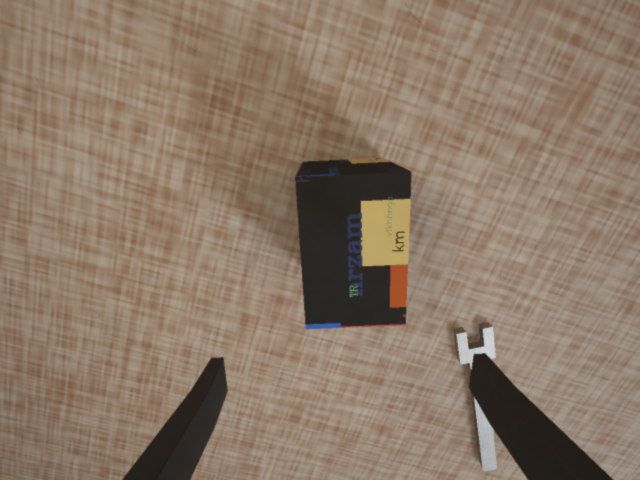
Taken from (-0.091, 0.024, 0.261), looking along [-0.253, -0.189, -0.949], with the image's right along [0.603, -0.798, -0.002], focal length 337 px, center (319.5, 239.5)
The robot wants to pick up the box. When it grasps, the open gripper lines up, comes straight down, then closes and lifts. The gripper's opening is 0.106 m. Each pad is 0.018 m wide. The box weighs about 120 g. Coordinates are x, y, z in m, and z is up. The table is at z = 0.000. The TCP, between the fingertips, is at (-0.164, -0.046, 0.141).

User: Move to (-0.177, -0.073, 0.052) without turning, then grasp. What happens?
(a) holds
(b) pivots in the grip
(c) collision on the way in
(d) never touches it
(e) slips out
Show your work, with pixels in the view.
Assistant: Open fingertips: (281, 318) and (430, 316)
Their height above the table: 0.052 m
Way in: clear.
Between the pads: nothing. They close 0.004 m to the side of it.
Answer: d

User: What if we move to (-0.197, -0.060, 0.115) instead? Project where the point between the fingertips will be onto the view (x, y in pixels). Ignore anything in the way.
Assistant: (326, 392)

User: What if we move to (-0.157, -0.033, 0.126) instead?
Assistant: (331, 325)

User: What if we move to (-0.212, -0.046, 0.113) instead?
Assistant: (288, 395)

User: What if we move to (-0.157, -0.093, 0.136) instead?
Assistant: (435, 405)

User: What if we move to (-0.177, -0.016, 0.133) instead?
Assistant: (274, 346)

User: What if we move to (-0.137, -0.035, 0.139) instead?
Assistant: (366, 313)

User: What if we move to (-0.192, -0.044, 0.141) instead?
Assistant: (304, 410)
